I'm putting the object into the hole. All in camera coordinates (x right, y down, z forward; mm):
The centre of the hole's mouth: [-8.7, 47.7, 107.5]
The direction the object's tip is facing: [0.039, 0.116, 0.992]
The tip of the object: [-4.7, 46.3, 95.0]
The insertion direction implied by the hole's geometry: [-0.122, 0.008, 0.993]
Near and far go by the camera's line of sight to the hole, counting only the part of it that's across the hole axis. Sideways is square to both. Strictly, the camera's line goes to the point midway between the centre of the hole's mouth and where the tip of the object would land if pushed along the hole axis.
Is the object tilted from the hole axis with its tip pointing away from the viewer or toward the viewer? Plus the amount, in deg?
away, 7 degrees
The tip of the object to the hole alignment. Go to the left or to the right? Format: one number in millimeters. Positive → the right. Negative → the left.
-2.6
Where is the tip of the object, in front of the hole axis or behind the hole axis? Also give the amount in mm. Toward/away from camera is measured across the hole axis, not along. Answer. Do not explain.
in front, 1.0 mm
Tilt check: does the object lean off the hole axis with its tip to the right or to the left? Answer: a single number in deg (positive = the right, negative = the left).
8
